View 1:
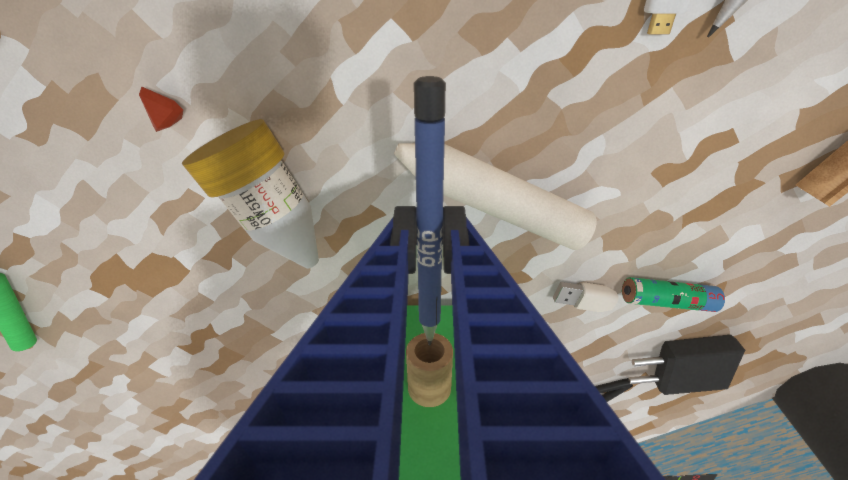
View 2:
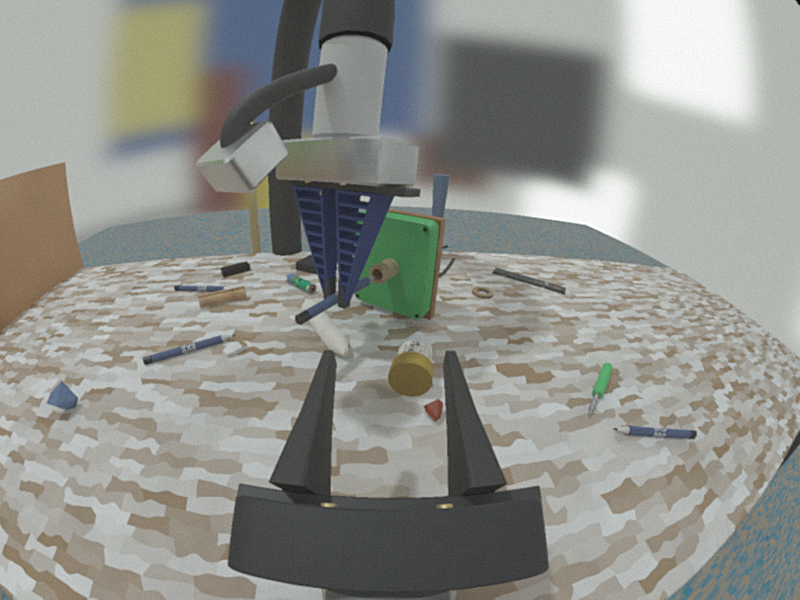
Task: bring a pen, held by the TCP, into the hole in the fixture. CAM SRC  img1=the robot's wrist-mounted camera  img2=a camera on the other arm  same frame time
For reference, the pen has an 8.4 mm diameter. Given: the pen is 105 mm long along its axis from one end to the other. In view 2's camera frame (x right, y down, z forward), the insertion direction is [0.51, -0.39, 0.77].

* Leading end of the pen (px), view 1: [429, 344]
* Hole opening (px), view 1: [429, 350]
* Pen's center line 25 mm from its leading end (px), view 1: [429, 300]
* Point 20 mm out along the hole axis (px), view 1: [429, 316]
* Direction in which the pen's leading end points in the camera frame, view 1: [0.00, 0.82, 0.57]
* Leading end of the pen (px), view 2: [375, 276]
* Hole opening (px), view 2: [377, 274]
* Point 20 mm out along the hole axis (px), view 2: [365, 281]
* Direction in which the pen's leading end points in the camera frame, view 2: [0.51, -0.39, 0.76]
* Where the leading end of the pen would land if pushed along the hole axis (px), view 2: [377, 275]
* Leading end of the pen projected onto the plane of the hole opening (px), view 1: [429, 348]
